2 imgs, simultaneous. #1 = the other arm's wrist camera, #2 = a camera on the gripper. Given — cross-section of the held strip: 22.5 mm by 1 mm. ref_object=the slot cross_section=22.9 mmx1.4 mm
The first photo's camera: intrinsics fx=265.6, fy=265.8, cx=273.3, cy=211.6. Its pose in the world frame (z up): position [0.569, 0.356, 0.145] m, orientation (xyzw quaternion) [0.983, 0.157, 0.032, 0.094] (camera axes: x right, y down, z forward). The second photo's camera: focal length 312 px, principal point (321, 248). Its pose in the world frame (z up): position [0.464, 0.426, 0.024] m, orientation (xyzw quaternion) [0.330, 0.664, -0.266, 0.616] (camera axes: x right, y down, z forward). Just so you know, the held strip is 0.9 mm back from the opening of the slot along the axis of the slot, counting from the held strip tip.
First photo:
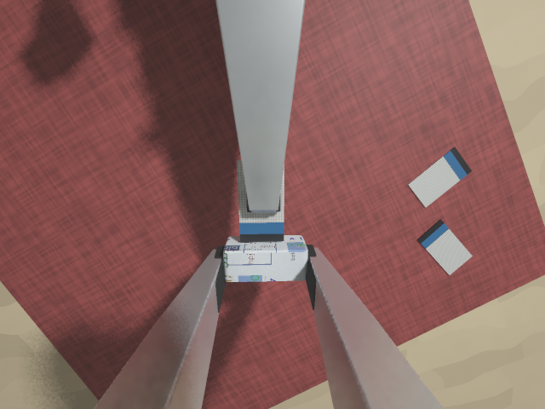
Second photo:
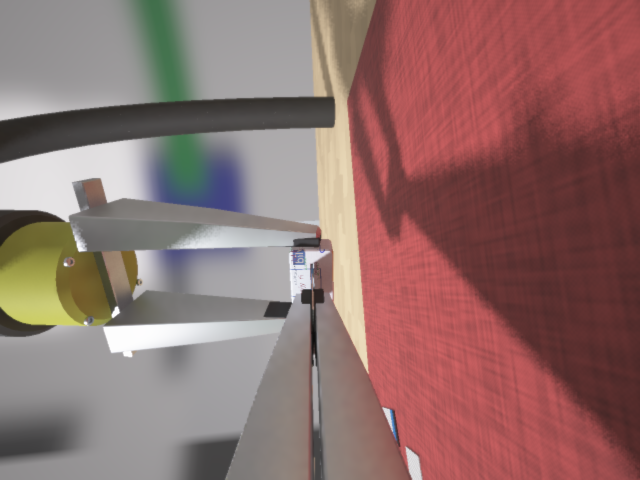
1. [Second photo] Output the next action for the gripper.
It's lined up and straight, so guide it straight in.
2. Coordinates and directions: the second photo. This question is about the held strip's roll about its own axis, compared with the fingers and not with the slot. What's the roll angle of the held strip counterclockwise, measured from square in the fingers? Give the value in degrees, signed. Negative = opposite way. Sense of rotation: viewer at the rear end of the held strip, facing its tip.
0
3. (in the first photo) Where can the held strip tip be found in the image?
(262, 241)
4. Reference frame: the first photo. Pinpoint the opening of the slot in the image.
(262, 242)
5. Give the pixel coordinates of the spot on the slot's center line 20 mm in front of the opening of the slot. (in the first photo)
(261, 204)
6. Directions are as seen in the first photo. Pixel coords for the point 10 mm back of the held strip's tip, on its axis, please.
(261, 222)
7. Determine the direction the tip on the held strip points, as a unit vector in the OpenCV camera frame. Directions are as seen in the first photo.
[0.00, 0.96, 0.26]
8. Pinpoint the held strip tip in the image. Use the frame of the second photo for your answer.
(312, 284)
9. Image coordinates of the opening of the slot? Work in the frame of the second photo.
(312, 284)
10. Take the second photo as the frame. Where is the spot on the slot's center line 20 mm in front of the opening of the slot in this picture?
(312, 304)
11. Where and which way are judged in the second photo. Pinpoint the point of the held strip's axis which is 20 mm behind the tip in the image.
(312, 305)
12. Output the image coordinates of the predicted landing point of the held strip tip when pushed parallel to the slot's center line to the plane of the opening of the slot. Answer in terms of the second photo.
(312, 284)
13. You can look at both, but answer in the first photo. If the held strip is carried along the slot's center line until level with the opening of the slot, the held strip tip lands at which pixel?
(262, 242)
